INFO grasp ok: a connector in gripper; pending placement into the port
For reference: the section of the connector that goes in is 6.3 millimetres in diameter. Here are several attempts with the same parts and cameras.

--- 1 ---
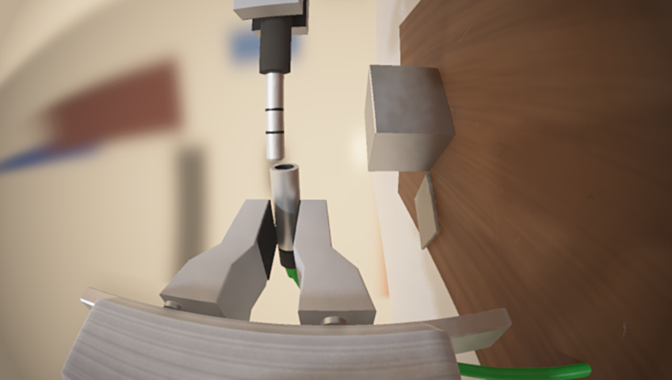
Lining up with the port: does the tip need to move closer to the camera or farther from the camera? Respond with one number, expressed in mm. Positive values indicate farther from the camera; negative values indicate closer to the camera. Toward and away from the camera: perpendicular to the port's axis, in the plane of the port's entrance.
0
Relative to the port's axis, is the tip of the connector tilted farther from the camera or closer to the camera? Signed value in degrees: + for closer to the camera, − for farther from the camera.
8
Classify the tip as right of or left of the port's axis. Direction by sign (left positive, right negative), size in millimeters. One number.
3
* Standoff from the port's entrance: 3 mm

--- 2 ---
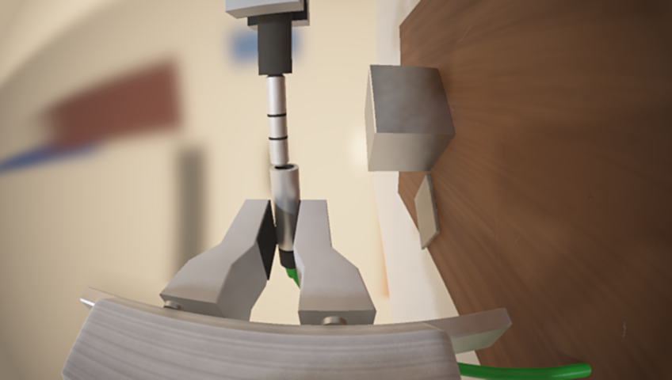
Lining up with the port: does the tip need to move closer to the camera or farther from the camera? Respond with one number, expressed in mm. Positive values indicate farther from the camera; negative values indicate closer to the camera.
1
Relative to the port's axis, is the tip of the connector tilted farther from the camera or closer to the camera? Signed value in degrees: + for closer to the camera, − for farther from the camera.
-2
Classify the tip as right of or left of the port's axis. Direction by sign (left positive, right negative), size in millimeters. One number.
1
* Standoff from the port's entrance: 1 mm

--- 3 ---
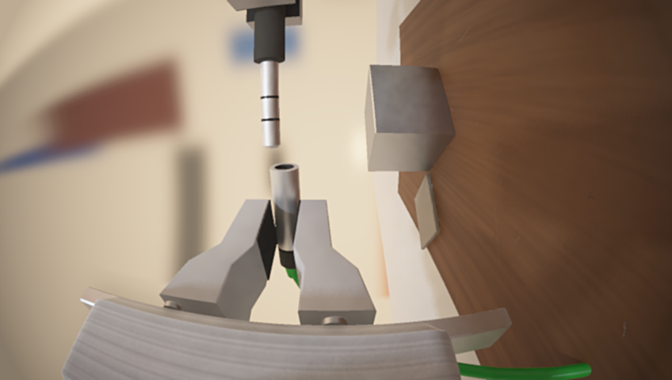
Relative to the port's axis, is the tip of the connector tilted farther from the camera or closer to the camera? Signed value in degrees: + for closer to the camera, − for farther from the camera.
8
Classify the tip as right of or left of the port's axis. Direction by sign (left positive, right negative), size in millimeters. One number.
4
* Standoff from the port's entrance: 7 mm

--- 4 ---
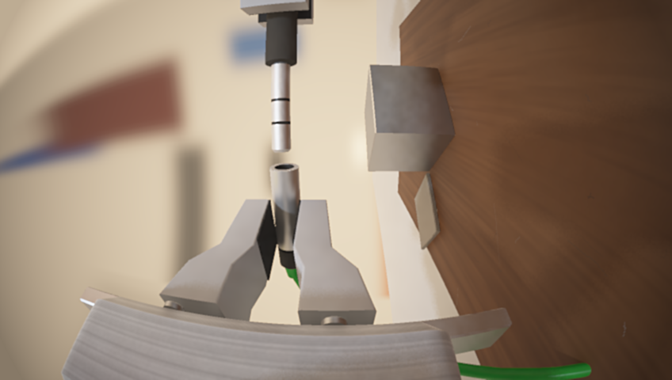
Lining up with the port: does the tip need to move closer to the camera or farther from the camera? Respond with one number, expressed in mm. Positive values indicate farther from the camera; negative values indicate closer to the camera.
2
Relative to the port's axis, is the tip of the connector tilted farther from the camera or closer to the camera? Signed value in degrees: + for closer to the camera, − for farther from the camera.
11
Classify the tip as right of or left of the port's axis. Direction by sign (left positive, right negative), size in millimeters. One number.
1
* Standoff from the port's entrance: 6 mm

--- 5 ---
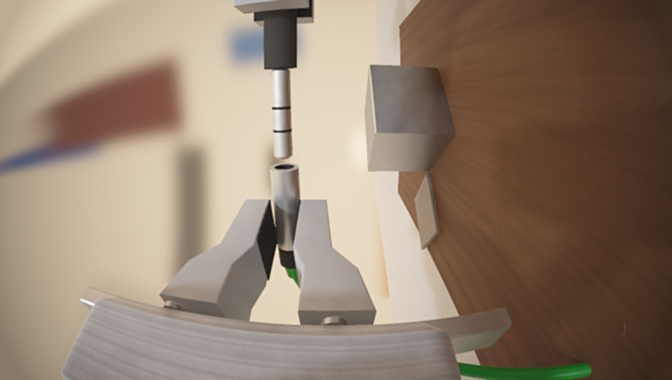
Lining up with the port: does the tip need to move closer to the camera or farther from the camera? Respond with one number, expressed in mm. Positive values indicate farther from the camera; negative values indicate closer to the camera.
0
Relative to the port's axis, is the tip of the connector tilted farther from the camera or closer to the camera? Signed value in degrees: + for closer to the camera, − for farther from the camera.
0
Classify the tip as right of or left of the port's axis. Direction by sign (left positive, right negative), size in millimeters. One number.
0
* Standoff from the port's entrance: 3 mm

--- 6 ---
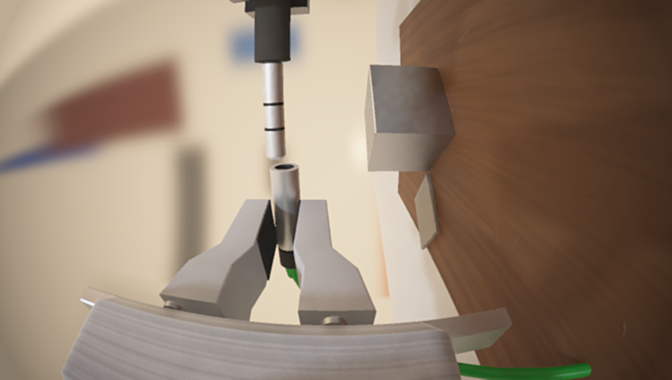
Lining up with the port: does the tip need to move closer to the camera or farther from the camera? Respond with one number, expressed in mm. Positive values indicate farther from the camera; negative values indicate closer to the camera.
7
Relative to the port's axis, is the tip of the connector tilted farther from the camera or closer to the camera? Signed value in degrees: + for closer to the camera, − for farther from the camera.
0
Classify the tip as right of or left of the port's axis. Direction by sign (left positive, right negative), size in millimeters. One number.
2
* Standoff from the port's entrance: 5 mm

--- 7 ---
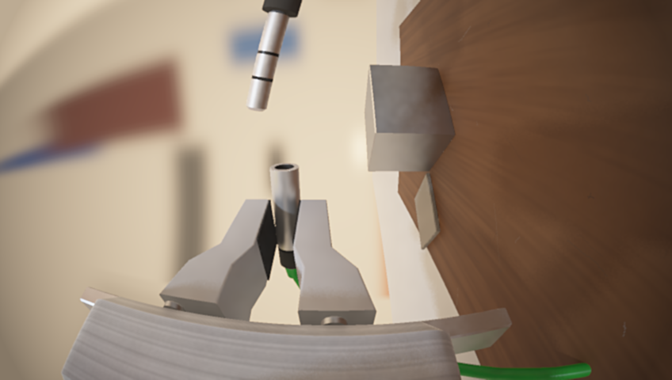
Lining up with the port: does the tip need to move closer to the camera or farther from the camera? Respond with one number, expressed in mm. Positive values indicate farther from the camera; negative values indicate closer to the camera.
8
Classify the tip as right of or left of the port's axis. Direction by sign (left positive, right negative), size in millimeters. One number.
8
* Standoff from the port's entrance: 21 mm

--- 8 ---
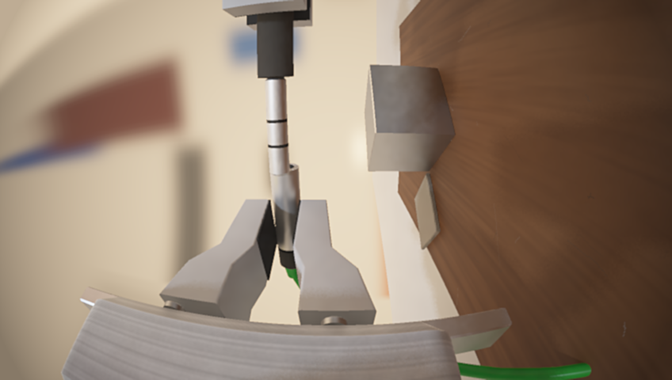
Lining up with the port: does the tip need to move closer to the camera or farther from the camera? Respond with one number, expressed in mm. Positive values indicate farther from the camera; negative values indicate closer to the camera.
8
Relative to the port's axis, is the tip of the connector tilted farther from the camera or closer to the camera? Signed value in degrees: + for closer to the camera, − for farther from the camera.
0
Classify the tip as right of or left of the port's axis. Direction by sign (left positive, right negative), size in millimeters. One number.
2
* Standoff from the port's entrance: 0 mm
